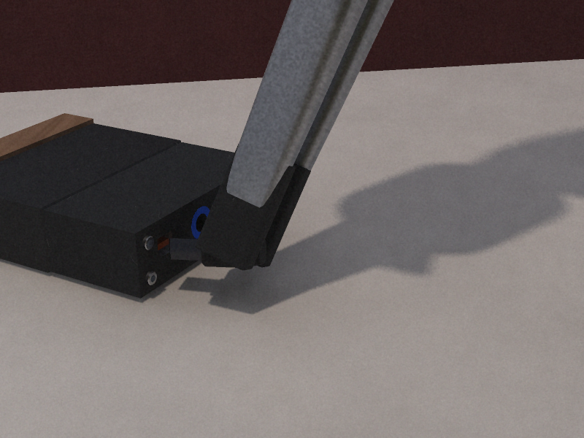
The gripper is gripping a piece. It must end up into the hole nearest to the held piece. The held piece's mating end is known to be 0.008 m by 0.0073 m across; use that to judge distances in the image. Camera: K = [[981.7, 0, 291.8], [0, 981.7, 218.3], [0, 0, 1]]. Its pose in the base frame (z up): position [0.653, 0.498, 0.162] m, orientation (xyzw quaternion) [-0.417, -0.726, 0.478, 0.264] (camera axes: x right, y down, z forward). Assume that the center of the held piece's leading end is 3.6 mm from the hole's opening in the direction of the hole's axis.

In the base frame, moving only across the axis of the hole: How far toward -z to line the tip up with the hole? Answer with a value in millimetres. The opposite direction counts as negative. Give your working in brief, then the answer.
Move toward the bottom of the picture ≈ -0.5 mm, along [0.52, 0.00, -0.86]
Move away from the viewer ≈ -0.3 mm, along [-0.86, 0.00, -0.52]
z: -0.5 × -0.86 + -0.3 × -0.52 = 0.6 mm
=> -0.6
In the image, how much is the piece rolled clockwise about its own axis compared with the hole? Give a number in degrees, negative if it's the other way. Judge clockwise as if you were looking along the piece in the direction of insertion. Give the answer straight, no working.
23
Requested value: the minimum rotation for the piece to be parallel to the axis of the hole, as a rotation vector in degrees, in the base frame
[-4, 0, -17]
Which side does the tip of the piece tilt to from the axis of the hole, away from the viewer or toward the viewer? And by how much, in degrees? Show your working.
If it were straight, the piece would be seen about 55° from end-on
It's seen about 69° from end-on
Its rear end leans 69 - 55 = 14° away from the viewer, so its tip points toward the viewer
=> toward, 14 deg
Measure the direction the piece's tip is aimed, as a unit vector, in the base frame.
[0.30, -0.95, -0.06]
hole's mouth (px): (165, 244)
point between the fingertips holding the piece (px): (233, 257)
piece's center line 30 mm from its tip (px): (256, 251)
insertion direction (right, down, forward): [-0.86, -0.19, 0.47]
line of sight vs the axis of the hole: 55 deg
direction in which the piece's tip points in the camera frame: [-0.97, -0.02, 0.25]
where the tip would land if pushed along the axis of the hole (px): (165, 246)
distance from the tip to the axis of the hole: 0.6 mm
